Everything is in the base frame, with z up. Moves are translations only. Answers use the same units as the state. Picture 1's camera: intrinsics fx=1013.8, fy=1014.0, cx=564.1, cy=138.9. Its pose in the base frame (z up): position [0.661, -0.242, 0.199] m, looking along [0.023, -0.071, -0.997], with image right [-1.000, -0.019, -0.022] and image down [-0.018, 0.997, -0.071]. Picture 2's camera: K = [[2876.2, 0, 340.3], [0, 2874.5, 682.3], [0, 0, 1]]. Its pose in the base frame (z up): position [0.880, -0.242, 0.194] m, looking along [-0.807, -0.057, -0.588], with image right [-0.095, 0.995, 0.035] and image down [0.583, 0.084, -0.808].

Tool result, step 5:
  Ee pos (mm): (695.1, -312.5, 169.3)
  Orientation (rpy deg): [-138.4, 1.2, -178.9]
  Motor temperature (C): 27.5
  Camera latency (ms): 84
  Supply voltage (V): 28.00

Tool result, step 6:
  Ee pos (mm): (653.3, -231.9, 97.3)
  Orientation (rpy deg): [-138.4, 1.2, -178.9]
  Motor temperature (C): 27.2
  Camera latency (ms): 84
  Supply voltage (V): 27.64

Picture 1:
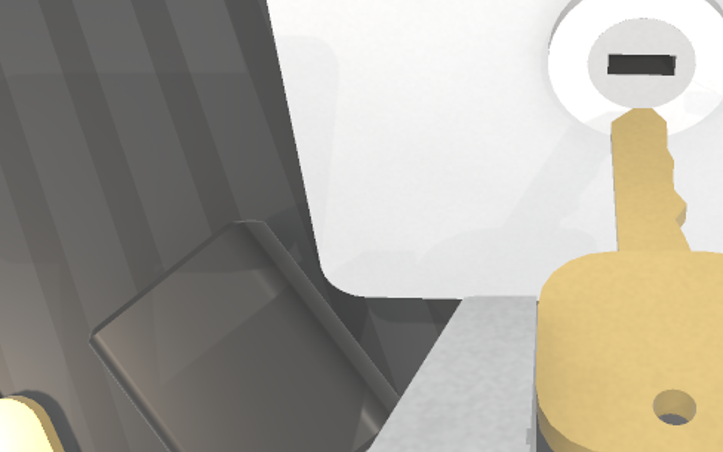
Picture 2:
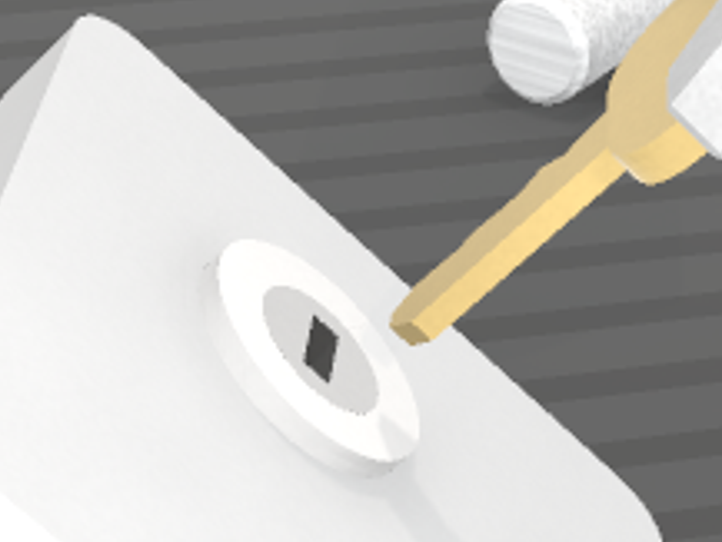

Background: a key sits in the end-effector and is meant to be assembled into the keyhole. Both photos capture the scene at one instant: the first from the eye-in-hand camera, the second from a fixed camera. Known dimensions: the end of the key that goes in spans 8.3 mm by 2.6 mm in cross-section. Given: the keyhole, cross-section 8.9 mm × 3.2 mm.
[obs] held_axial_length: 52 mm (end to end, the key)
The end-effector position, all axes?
(653.3, -231.9, 97.3)
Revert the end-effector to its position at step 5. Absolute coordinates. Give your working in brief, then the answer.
Now at (653.3, -231.9, 97.3)
Move by (41.8, -80.6, 72.0)
x: 653.3 + 41.8 = 695.1
y: -231.9 - 80.6 = -312.5
z: 97.3 + 72.0 = 169.3
Answer: (695.1, -312.5, 169.3)
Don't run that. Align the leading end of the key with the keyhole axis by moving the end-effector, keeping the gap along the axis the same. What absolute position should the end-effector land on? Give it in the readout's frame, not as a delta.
(653.3, -234.6, 99.7)
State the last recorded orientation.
[-138.4, 1.2, -178.9]
